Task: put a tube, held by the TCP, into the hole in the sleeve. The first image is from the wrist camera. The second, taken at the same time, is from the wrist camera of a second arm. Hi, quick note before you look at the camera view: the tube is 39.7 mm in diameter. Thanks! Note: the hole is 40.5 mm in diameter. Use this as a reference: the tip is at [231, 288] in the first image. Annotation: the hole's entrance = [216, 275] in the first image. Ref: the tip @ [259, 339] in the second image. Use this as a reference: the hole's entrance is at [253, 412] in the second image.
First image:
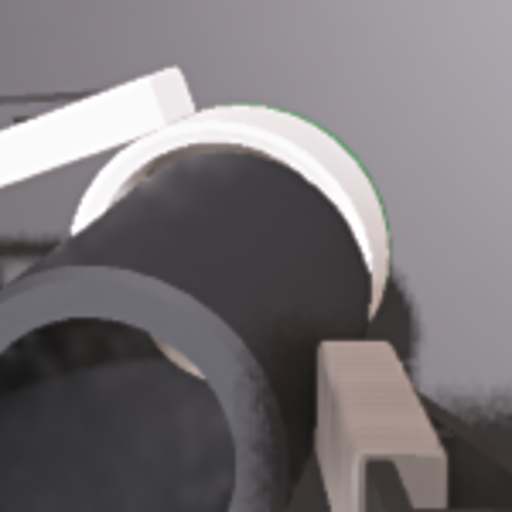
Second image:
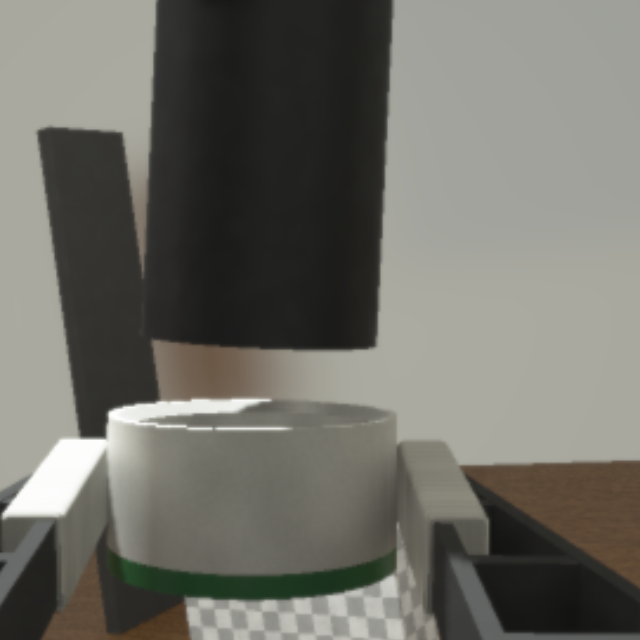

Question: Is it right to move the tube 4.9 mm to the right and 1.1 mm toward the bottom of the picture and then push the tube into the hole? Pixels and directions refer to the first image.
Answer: No. That move goes the wrong way. Swing the tube's rear end 3° toward the top of the picture, pivoting on its tip. Move the tube 4.9 mm to the left and 1.1 mm toward the bottom of the picture. Then slide it straight in.

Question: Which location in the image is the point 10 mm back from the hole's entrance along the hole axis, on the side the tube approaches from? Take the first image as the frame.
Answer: [200, 290]

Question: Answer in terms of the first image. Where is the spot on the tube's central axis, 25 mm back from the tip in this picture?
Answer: [187, 342]

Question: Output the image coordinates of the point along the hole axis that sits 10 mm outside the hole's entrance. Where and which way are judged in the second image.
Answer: [253, 351]

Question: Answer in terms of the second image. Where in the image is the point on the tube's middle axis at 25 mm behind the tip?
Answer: [266, 191]

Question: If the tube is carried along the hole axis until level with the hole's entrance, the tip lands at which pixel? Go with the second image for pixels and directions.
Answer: [258, 409]

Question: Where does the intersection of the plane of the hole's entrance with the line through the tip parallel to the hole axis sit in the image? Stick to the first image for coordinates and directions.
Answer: [248, 270]

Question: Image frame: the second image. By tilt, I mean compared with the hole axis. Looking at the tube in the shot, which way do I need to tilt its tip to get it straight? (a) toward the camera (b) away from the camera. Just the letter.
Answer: a

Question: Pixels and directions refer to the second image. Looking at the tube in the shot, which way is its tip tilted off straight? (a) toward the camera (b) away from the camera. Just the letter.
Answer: b

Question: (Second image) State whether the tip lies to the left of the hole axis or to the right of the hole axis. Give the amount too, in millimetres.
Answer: 0.9 mm right
